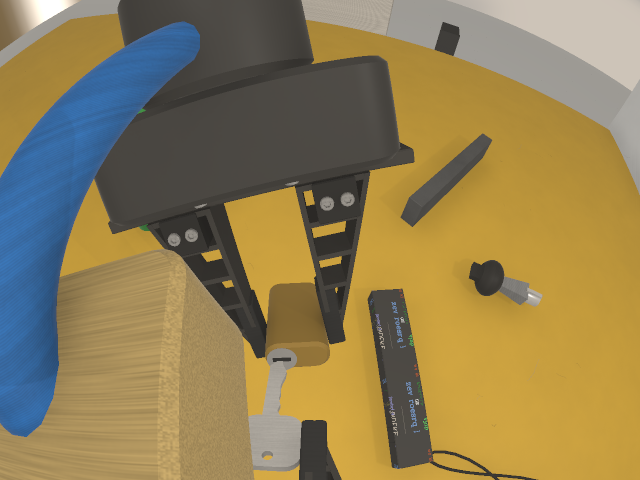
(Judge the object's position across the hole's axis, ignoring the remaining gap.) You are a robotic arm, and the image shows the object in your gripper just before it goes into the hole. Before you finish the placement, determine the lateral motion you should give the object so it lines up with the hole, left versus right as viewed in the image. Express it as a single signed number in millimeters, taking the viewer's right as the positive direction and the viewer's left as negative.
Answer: +0.7 mm
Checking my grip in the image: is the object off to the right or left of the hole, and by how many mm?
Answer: Left, 0.7 mm
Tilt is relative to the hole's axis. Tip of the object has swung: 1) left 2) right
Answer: 2
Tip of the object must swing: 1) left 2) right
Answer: 1
